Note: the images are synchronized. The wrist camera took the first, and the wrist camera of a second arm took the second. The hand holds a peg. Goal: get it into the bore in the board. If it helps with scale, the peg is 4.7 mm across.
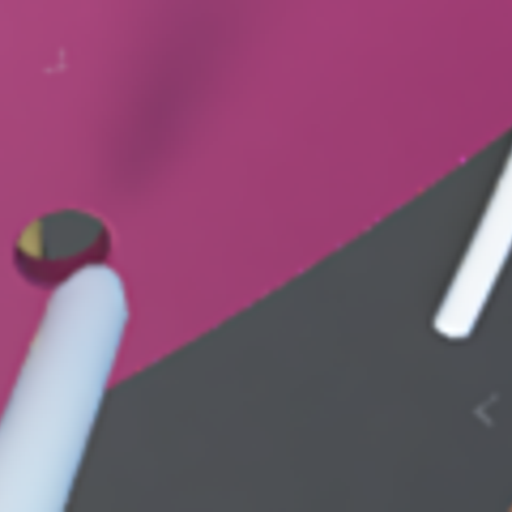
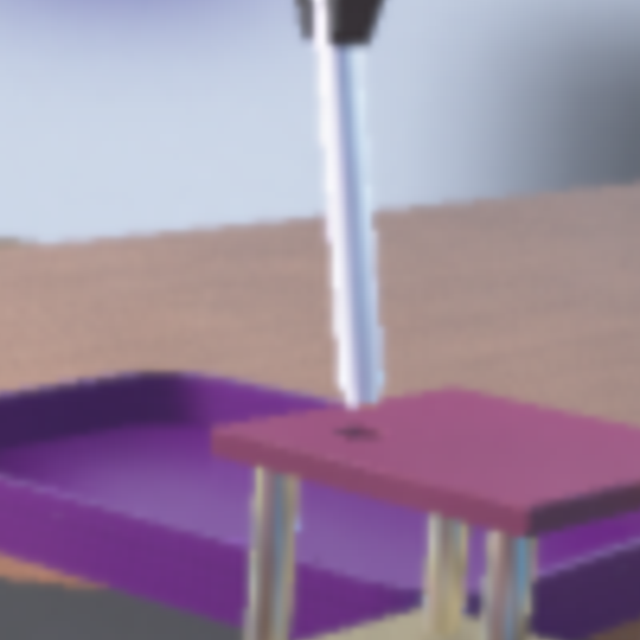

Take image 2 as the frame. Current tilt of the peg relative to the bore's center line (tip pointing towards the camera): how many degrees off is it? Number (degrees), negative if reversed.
+19

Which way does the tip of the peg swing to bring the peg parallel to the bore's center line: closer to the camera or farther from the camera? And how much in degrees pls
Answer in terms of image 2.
19 degrees farther

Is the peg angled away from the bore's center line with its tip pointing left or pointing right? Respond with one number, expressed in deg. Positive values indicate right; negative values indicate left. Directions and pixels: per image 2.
+8

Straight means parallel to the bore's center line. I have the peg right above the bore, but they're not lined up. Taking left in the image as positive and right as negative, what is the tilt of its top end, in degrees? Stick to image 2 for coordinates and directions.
8°

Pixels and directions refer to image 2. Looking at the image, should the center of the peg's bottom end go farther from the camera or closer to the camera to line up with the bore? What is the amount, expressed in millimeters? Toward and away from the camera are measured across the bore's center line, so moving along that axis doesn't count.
1.6 mm farther

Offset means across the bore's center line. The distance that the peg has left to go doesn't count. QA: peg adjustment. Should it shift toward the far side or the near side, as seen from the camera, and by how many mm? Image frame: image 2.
Far side, 1.6 mm
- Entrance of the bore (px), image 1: x=65, y=250
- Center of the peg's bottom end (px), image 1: x=97, y=284
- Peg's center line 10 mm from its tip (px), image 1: x=61, y=384
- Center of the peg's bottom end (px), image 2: x=363, y=405
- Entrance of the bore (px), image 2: x=361, y=433
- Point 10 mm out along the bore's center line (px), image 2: x=368, y=345
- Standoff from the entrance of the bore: 3.4 mm
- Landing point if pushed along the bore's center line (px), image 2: x=361, y=435
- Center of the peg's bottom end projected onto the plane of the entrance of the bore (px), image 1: x=88, y=254

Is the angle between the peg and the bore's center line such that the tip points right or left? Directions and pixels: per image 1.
Right

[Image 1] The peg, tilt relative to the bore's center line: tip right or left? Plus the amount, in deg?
20 degrees right

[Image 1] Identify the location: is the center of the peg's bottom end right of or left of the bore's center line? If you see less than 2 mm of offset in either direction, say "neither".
neither

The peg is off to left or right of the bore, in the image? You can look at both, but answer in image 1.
Right
